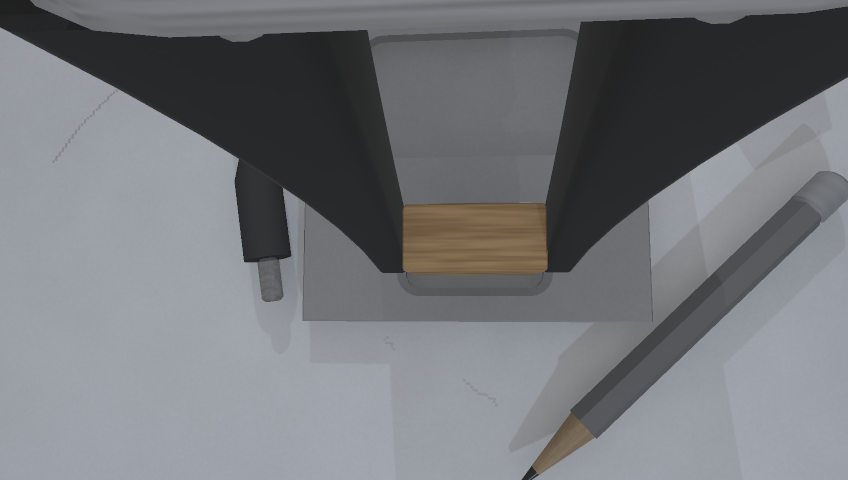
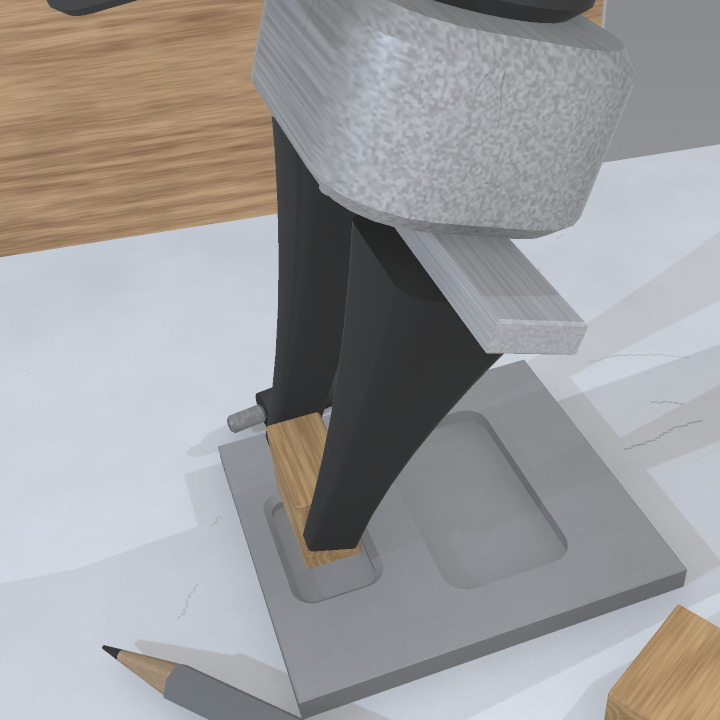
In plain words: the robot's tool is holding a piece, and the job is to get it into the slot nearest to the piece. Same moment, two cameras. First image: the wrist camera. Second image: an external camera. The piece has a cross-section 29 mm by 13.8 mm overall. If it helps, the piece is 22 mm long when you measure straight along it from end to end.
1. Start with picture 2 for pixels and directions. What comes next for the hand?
It's lined up and straight, so guide it straight in.
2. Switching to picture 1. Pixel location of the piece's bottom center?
[474, 247]
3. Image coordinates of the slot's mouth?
[473, 249]
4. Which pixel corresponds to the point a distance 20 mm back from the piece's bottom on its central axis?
[474, 238]
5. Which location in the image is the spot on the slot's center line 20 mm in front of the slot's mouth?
[473, 241]
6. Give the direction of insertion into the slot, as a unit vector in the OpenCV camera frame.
[0.09, 0.10, 0.99]
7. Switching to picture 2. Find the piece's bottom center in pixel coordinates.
[318, 518]
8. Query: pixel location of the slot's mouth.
[321, 536]
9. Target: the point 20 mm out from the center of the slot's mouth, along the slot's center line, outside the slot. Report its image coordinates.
[312, 481]
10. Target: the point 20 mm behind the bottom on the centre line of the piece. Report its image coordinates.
[309, 462]
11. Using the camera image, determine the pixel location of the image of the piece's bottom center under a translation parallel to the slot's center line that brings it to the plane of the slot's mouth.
[320, 536]
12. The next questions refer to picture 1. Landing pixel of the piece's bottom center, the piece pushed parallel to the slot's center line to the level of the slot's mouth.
[474, 249]
